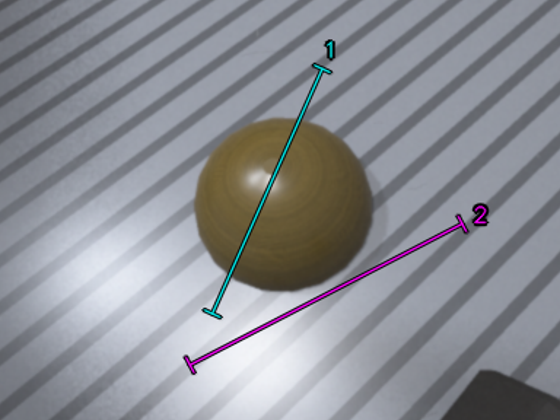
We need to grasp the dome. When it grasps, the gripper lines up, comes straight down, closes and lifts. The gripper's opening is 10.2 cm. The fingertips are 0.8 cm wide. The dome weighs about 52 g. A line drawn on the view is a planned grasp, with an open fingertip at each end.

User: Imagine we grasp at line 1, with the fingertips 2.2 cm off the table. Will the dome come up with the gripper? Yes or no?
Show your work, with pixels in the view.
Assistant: Open fingertips: (212, 313) and (322, 68)
Way in: clear.
The fingers overlap it by 1.3 cm from their tips.
They meet a corner or a slope.
That's too steep for friction to hold.
Answer: No
